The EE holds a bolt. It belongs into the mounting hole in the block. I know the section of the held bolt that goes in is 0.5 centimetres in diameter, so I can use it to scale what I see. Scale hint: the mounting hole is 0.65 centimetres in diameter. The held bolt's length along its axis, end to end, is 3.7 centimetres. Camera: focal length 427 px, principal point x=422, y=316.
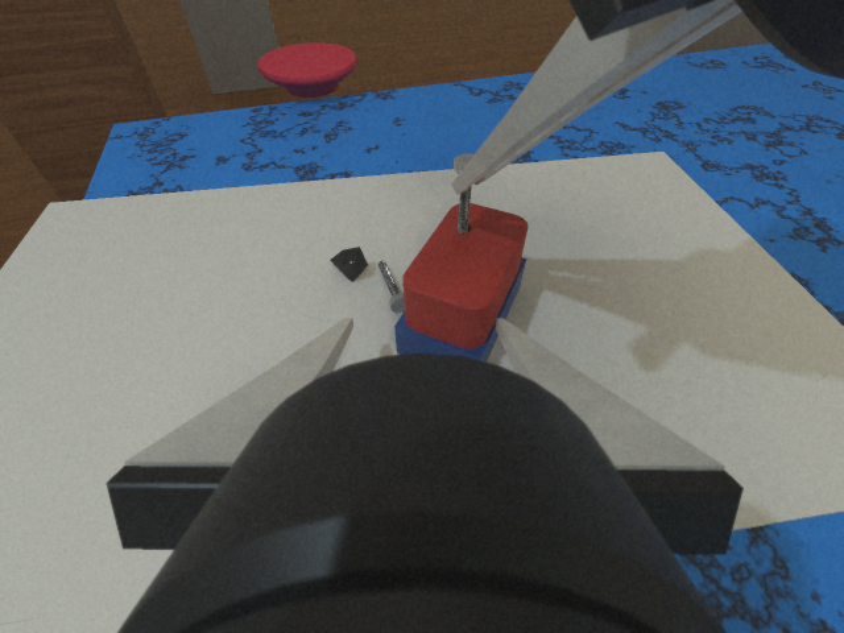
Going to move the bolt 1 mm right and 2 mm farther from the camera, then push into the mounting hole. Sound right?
Yes. It's already straight, so go ahead.

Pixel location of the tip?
x=462, y=231

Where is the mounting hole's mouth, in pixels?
x=465, y=228

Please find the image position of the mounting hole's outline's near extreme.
x=464, y=232

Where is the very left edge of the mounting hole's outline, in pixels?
x=458, y=228

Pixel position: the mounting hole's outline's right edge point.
x=471, y=228

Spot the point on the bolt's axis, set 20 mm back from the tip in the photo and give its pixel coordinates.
x=465, y=195

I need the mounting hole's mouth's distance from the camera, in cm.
21.4 cm

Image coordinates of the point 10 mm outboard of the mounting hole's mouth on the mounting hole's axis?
x=466, y=211

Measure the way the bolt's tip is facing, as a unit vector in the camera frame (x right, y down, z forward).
[0.01, 0.65, 0.76]

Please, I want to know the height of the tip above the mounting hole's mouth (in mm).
0

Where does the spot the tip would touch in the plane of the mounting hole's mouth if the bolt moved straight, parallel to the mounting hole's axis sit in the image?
x=462, y=231

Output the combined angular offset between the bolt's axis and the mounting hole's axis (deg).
0
